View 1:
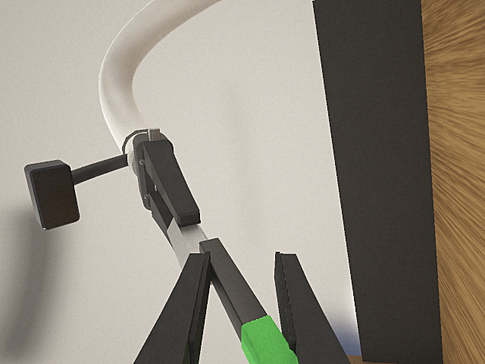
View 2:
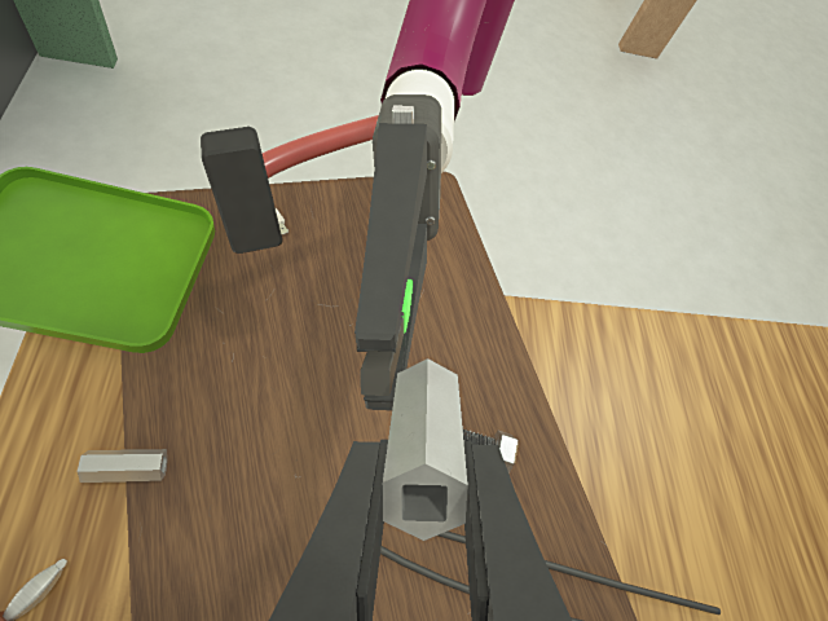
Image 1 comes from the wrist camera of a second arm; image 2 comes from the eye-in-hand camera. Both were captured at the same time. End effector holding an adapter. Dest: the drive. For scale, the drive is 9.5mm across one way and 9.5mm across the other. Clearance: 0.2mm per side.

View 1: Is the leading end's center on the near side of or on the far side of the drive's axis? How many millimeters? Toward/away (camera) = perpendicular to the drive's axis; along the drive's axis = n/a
far side, 15.4 mm
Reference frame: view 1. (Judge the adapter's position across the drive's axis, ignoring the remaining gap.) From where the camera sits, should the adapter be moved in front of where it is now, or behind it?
in front
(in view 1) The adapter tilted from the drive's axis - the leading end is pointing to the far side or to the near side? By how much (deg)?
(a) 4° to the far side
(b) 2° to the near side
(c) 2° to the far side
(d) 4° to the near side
b
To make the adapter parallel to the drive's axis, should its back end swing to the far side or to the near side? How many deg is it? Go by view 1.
near side, 2°
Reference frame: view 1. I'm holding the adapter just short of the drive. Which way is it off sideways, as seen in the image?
Left.
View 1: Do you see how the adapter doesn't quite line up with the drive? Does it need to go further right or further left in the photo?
It needs to go further right.
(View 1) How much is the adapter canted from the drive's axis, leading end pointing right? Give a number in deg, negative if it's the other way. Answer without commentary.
1
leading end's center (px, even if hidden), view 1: x=205, y=271
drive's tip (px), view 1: x=209, y=248
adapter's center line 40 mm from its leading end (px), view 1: x=186, y=234
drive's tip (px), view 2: x=375, y=382
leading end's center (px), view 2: x=427, y=388
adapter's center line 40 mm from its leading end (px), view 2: x=425, y=475
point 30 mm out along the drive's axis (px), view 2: x=358, y=438
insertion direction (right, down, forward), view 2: [0.06, -0.35, 0.93]
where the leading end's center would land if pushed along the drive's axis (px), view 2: x=427, y=381
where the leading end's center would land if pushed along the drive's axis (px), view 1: x=208, y=277
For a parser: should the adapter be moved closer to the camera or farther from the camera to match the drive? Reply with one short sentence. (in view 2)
It should be moved farther from the camera.
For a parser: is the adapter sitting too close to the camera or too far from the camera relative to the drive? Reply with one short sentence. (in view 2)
It is too close to the camera.
